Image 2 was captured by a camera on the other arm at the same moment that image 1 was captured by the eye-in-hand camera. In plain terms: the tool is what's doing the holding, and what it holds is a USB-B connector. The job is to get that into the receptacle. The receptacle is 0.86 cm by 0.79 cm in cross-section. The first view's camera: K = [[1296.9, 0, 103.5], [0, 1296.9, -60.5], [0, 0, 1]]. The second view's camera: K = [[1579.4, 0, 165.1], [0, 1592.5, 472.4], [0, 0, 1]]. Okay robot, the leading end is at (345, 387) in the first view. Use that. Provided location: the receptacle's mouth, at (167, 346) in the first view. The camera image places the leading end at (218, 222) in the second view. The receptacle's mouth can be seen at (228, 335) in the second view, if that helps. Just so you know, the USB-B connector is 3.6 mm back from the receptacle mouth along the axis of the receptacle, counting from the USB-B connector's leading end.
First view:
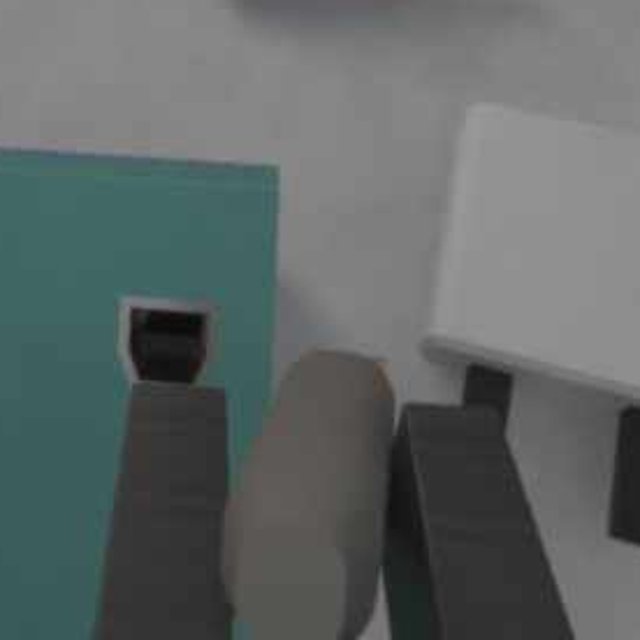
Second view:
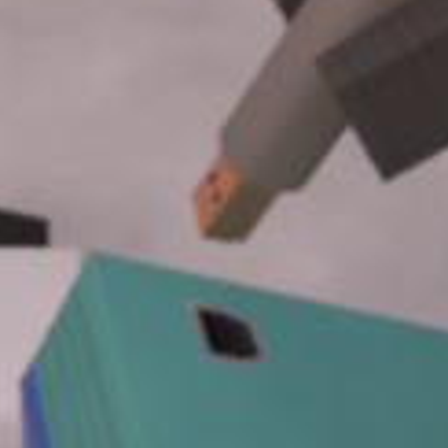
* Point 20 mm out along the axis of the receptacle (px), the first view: (150, 398)
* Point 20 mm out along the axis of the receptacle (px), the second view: (302, 219)
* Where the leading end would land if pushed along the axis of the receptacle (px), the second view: (206, 241)
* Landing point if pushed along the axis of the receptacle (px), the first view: (343, 378)

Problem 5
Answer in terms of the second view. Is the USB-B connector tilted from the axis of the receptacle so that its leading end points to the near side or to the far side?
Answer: Far side

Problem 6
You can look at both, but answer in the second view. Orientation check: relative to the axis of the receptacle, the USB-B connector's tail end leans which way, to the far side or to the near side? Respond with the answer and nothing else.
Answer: Near side

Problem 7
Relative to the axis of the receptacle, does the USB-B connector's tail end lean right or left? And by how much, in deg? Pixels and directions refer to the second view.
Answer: Right, 3°

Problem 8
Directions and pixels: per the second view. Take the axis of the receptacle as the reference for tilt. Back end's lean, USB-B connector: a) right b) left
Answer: a

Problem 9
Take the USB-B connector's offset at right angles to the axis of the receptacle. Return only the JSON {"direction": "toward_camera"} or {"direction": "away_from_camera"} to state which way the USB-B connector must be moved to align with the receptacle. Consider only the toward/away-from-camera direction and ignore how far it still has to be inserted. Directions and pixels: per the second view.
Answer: {"direction": "toward_camera"}

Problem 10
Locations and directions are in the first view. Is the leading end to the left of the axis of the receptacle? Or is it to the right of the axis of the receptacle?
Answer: Right

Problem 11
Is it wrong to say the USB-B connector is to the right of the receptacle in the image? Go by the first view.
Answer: No
